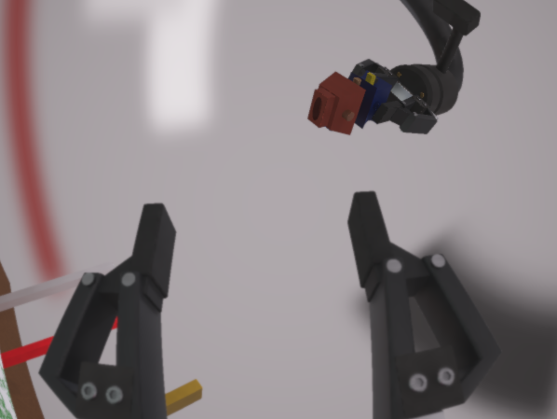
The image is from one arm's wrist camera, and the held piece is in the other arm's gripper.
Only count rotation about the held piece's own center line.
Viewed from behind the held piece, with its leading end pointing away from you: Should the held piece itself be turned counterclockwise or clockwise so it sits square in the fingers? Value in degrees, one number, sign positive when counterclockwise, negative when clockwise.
11.6
